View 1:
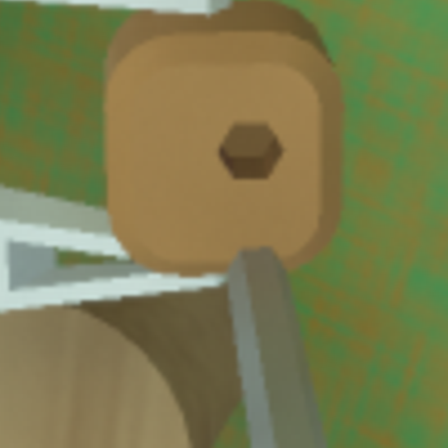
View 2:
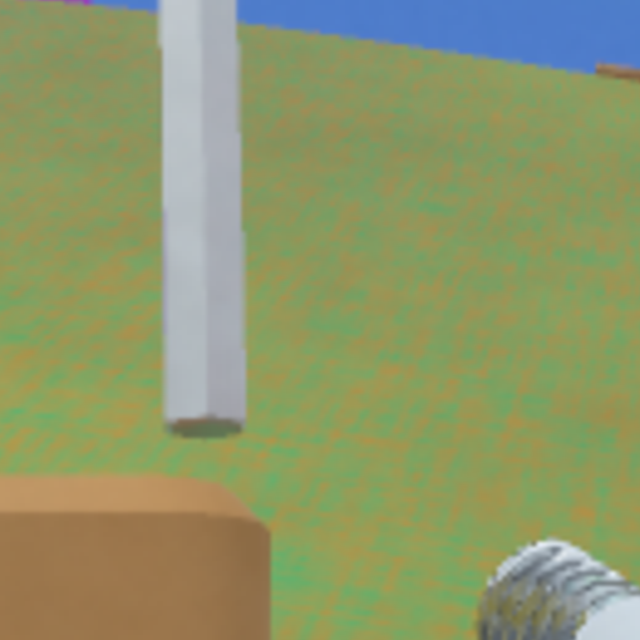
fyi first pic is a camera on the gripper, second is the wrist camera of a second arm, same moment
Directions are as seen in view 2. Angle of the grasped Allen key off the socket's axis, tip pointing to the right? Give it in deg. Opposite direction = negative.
0.0
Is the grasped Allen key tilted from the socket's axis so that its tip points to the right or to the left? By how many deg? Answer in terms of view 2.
0.0°
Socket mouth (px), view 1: x=250, y=151
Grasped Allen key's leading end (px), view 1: x=256, y=271
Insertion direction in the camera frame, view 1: [-0.01, -0.49, 0.87]
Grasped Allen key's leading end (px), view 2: x=205, y=431
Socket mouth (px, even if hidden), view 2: x=43, y=509
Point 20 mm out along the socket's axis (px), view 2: x=43, y=205
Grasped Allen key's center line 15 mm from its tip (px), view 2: x=201, y=205
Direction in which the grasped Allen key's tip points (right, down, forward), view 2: [0.00, 0.99, -0.11]
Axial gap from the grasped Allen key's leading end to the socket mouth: 5 mm
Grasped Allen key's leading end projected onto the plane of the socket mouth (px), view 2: x=206, y=509
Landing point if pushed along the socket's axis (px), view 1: x=252, y=252
